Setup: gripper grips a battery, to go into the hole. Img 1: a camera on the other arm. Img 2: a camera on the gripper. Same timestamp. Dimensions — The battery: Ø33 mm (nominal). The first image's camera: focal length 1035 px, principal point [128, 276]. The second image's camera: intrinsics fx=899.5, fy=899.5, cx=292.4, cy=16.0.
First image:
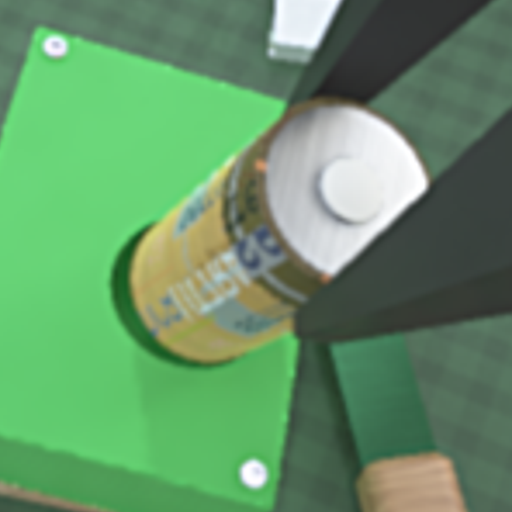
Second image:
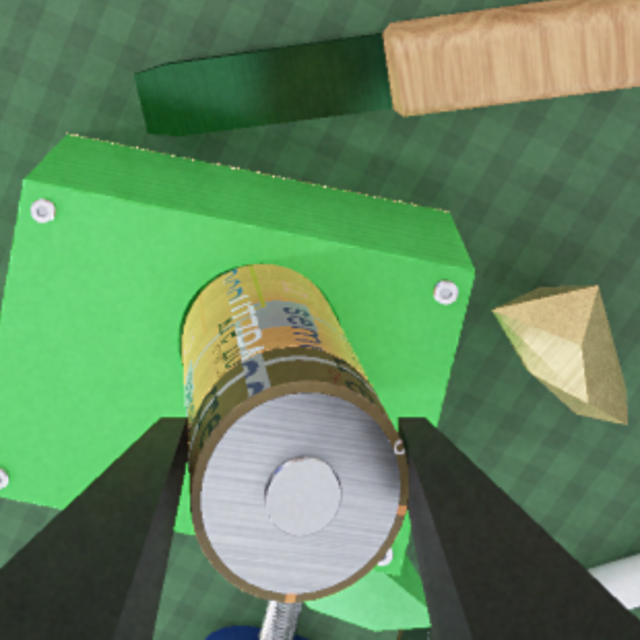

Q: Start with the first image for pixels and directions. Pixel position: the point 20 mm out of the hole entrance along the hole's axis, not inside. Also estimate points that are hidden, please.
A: [216, 250]
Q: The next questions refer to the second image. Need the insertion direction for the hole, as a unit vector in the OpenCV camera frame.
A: [0.01, -0.14, 0.99]
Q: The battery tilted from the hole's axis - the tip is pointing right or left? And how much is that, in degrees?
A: Left, 8°
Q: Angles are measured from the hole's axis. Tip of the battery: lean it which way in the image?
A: Right
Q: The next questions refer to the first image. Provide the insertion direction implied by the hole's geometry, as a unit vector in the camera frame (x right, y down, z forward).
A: [-0.20, 0.41, 0.89]
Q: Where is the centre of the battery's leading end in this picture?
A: [204, 285]
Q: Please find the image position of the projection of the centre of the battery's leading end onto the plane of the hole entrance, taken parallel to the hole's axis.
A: [200, 291]
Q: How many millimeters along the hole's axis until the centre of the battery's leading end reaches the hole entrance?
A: 3.1 mm
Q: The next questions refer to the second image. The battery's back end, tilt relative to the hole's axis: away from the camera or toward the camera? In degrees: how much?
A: Toward, 8°
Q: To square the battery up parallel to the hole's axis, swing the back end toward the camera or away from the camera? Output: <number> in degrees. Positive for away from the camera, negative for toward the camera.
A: 8
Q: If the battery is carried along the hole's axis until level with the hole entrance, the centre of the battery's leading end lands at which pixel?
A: [260, 332]
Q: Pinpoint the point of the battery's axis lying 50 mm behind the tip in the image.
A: [291, 456]
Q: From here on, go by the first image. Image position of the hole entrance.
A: [190, 290]
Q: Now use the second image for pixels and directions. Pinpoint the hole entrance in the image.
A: [260, 341]
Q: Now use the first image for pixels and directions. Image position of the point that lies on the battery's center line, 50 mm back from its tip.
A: [316, 213]
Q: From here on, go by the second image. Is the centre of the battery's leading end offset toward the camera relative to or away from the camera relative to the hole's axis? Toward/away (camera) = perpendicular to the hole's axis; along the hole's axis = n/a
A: Toward
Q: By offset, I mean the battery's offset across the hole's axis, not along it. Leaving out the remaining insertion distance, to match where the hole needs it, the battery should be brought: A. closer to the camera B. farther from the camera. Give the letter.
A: B
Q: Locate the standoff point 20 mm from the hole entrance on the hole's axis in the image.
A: [255, 392]
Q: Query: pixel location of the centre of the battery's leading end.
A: [259, 340]
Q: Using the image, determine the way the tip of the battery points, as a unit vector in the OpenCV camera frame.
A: [-0.14, -0.01, 0.99]
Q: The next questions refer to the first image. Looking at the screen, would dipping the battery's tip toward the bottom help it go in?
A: Yes
